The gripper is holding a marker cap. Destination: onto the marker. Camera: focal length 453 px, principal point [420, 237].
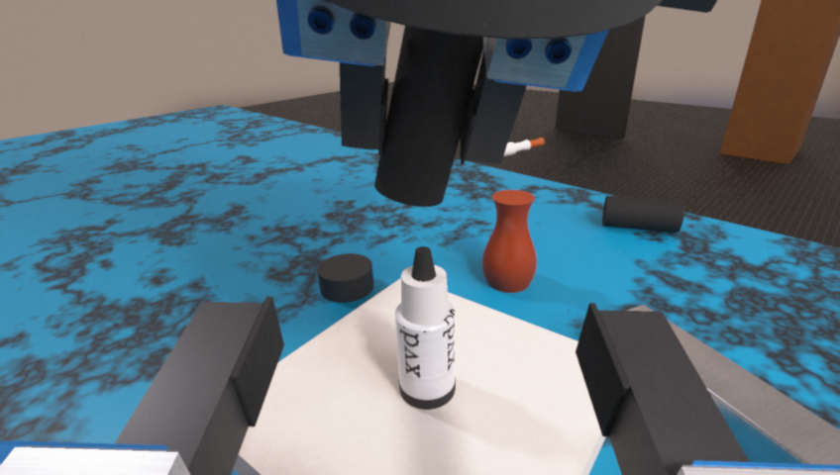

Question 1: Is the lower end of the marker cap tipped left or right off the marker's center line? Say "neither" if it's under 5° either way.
left
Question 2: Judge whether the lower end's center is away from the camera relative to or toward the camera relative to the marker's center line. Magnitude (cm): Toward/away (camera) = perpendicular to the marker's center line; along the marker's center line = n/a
away, 0.4 cm
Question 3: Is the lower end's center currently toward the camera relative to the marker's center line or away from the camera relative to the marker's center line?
away
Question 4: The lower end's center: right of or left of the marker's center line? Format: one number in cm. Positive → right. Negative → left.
-0.3
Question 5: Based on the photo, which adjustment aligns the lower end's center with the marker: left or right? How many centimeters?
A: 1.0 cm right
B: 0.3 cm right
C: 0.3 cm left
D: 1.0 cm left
B
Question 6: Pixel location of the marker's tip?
[422, 250]
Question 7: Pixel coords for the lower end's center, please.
[408, 192]
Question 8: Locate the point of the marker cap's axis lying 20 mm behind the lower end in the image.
[424, 123]
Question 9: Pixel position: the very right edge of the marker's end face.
[430, 249]
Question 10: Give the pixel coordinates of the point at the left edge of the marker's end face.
[415, 250]
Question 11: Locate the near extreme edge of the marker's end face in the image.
[423, 253]
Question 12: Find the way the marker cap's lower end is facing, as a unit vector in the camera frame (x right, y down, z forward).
[-0.22, 0.88, 0.42]
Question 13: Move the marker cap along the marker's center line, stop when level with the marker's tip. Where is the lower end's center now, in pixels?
[411, 244]
